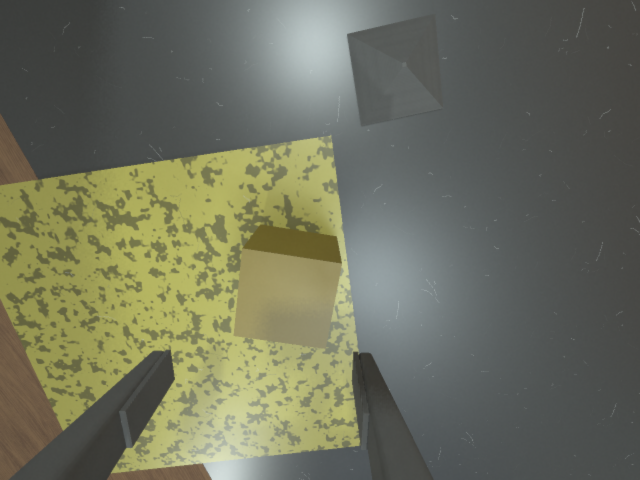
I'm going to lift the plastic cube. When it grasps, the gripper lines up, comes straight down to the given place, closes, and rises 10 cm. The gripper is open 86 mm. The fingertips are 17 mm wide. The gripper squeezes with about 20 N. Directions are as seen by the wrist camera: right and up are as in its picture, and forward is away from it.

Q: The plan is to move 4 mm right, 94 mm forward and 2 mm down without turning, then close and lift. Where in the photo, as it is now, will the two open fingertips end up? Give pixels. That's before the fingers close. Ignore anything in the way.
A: (234, 319) and (345, 321)

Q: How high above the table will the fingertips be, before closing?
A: 17 mm

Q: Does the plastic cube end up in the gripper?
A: No

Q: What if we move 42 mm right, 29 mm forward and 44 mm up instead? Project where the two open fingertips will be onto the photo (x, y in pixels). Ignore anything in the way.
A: (270, 267) and (420, 269)

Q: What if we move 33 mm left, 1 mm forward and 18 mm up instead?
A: (106, 325) and (284, 327)

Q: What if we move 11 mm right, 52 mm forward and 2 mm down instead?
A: (228, 334) and (361, 336)

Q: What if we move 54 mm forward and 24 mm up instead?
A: (211, 295) and (343, 296)
